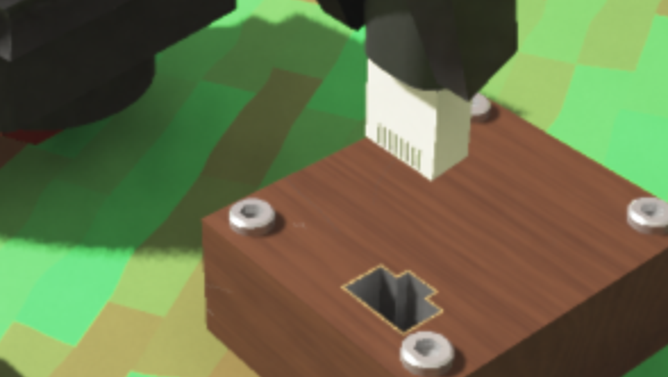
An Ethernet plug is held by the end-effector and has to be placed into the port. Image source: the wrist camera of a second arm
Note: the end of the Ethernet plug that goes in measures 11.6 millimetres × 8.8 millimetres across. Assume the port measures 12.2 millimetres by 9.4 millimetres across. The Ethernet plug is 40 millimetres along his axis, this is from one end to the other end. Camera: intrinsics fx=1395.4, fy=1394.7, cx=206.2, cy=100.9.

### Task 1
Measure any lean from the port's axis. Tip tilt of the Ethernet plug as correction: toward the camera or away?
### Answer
As correction, the tip should be tilted 7° toward the camera.
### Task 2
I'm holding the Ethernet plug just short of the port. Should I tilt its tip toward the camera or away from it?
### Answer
Toward the camera.
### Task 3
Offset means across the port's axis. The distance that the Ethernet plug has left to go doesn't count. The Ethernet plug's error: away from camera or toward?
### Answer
Toward the camera.
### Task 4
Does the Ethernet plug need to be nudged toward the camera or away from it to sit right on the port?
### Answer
Away from it
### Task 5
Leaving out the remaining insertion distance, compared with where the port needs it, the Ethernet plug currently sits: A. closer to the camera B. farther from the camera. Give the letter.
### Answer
A
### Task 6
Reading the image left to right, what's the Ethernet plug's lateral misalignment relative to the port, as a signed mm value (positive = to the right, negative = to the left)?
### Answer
+2.0 mm
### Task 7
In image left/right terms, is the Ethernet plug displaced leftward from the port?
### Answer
No
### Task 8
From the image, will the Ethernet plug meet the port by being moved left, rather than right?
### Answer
Yes
